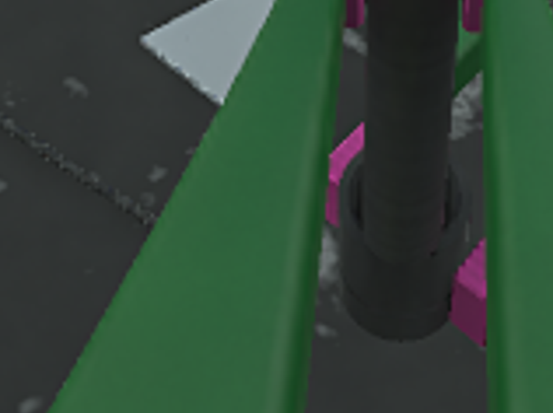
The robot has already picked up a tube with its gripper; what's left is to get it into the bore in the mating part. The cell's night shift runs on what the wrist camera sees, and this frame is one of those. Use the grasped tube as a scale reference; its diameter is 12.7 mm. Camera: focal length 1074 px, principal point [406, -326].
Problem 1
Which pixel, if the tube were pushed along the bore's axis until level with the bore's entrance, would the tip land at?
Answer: [402, 230]
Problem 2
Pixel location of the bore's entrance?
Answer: [404, 194]
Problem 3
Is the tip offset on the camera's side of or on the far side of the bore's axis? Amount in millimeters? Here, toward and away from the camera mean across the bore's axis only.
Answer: Camera's side, 6 mm
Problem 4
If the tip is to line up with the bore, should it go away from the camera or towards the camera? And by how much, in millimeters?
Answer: Away, 6 mm
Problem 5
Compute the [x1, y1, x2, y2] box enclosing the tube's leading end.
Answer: [361, 189, 443, 264]
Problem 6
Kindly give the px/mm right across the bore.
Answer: 6.2
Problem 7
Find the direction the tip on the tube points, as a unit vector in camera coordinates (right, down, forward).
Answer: [-0.03, 0.88, 0.47]
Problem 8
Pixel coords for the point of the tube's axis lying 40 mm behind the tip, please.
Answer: [411, 39]
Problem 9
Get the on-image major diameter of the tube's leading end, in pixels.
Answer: 82 px
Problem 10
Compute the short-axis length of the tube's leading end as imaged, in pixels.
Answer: 75 px
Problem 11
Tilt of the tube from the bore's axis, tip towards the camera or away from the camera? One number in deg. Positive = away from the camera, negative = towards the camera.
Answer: -3.3
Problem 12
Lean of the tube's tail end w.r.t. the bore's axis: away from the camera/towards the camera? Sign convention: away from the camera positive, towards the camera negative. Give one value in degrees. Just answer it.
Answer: 3.3
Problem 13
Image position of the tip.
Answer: [402, 225]
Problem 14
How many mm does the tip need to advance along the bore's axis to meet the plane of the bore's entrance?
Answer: 1 mm
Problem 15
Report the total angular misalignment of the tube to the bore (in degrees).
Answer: 3.3°
